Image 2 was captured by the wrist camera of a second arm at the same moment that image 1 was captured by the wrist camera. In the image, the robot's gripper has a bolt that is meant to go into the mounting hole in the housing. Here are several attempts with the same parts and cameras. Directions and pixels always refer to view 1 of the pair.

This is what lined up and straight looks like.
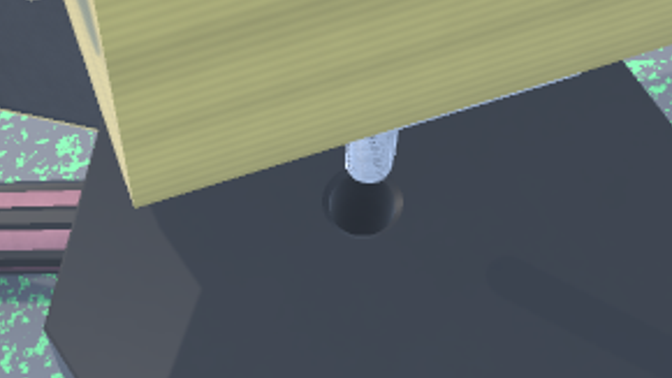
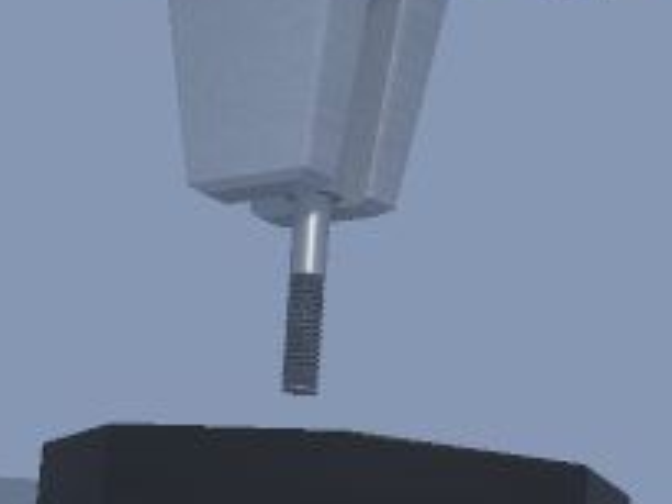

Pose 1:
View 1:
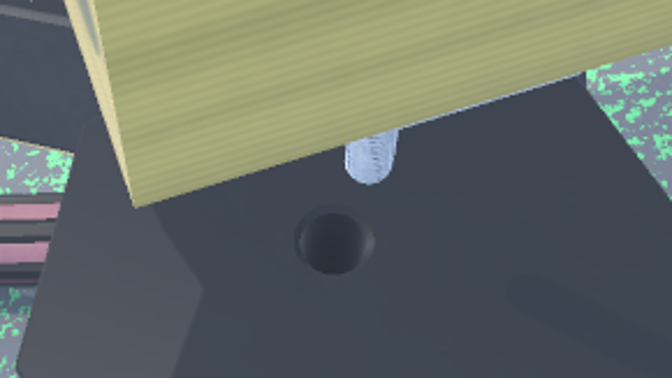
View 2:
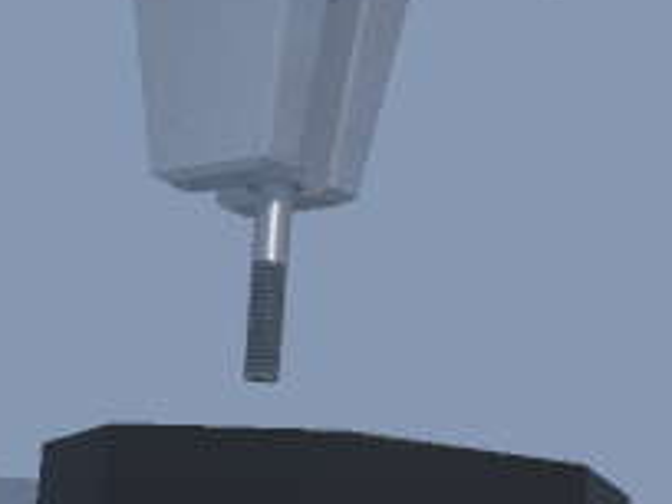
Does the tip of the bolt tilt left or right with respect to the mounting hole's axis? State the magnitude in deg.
0°
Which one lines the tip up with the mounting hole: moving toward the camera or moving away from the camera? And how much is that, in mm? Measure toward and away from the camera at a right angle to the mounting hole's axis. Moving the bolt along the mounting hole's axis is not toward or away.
Toward, 2.6 mm
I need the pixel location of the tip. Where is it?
(368, 163)
